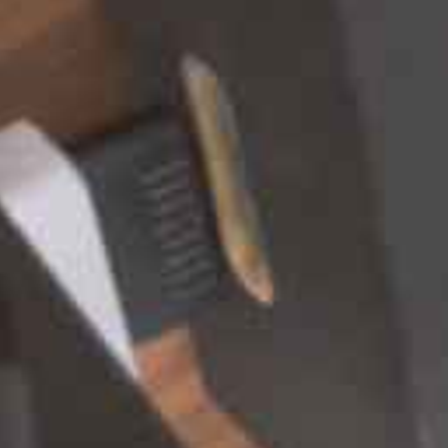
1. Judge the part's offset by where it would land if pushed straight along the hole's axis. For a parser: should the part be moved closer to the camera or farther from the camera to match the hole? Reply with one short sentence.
It should be moved closer to the camera.
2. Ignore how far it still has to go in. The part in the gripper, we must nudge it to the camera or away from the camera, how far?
To the camera, 4.2 mm.
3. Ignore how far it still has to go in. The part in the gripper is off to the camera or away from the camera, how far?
Away from the camera, 4.2 mm.
